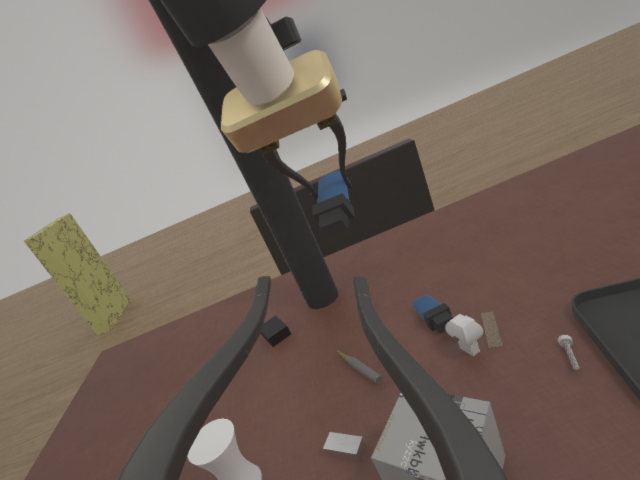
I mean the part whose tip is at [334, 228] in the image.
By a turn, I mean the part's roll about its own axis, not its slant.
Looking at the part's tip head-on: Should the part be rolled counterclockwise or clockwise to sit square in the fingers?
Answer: Clockwise
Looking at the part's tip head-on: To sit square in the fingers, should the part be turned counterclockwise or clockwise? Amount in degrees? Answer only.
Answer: 6° clockwise
